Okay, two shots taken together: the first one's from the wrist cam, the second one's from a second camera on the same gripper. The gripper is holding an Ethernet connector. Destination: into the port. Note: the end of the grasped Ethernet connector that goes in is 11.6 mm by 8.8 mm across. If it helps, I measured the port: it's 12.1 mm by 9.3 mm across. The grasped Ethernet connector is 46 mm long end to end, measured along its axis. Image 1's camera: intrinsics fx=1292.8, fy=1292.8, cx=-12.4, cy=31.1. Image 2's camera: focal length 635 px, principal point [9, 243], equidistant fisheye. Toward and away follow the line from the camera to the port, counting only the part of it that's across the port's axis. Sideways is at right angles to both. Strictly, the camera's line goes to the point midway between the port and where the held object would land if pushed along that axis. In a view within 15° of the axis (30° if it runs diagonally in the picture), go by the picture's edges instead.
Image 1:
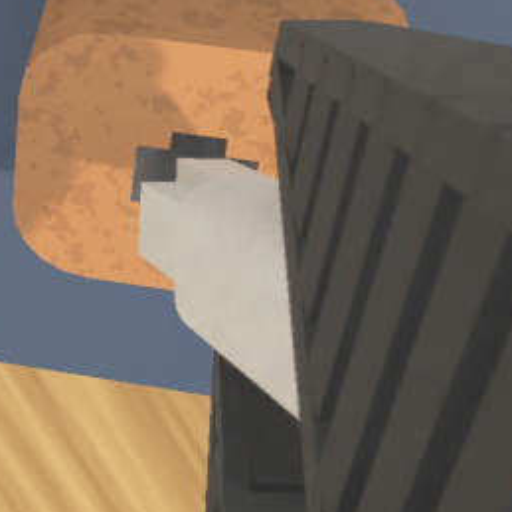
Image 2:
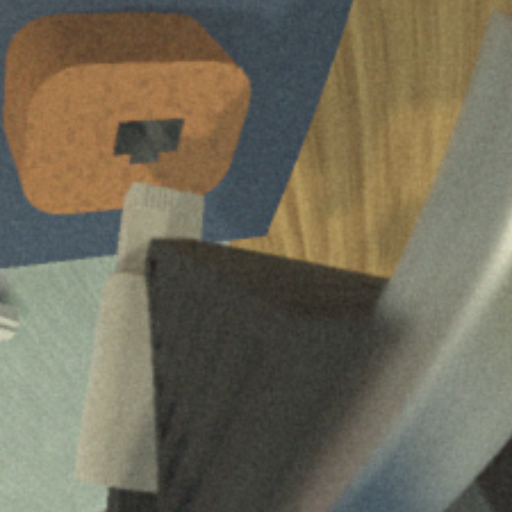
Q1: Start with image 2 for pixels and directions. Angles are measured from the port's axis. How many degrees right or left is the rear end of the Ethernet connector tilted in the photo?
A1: 31° left.
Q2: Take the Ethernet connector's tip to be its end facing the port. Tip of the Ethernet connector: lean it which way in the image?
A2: Left
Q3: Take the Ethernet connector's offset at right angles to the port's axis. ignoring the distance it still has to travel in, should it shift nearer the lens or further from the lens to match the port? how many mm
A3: nearer the lens, 3 mm
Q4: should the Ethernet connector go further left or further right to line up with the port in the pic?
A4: further right
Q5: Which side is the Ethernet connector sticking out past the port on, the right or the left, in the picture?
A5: left
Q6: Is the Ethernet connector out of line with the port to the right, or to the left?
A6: left
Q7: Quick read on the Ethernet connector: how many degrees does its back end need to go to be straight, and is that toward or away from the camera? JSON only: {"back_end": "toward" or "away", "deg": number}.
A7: {"back_end": "toward", "deg": 14}
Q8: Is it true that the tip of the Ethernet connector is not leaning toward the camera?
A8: No
